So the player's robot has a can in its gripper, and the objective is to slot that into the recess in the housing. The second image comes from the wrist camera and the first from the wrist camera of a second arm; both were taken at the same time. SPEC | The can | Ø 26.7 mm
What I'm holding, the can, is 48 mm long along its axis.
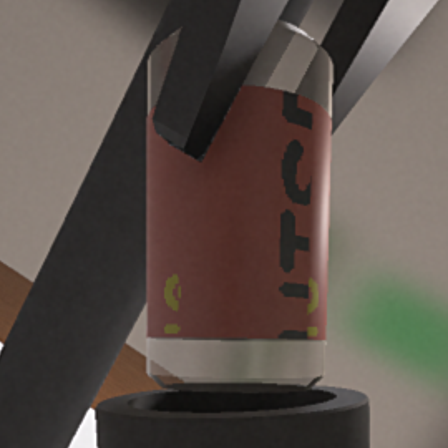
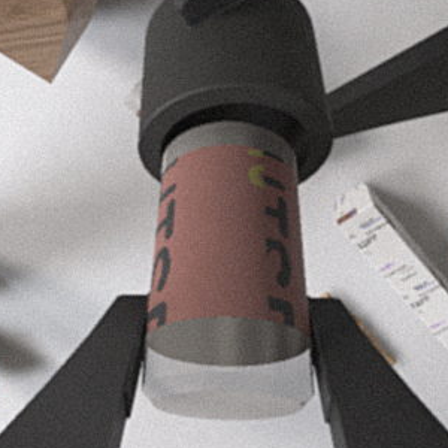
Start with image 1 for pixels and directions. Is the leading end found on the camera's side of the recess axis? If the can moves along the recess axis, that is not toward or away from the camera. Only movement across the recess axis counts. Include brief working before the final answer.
Image 1: leading end at (235, 386), recess at (232, 397)
Image 2: leading end at (229, 159), recess at (235, 153)
Let g be the gap along the axis, d the offset away from image 1's camera, and s the offset to the right in image 1
s ≈ 0.6 mm
In image 1 it looks 1.6 mm out along the axis: 0.99 g + 0.12 d = 1.6
In image 2 it looks -1.3 mm across the axis (right is positive): -0.96 d - 0.29 s = -1.3
Solving: g = 1.5 mm, d = 1.2 mm
Answer: no
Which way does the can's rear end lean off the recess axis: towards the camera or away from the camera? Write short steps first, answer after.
Leading end at (235, 386)
30 mm back along its center line: (238, 184)
If it were straight, that would be at (228, 182)
The difference has a component of 1.7 px away from the camera
At about 1.8 px/mm, that's 1.7 / 1.8 = 0.9 mm
Its rear end leans asin(0.9 / 30) = 2° that way, so its leading end points towards the camera
Answer: away
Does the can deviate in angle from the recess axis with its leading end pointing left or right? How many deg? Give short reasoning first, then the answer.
Leading end at (235, 386)
30 mm back along its center line: (238, 184)
If it were straight, that would be at (228, 182)
The difference has a component of 9.6 px right
At about 6.8 px/mm, that's 9.6 / 6.8 = 1.4 mm
Its rear end leans asin(1.4 / 30) = 3° that way, so its leading end points left
Answer: left, 3°
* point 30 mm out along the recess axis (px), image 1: (225, 191)
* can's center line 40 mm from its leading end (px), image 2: (227, 357)
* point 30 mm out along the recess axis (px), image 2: (243, 292)
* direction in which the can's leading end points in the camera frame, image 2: [0.03, -0.84, 0.54]
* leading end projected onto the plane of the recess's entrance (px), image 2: (229, 153)
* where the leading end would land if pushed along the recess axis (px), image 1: (235, 396)
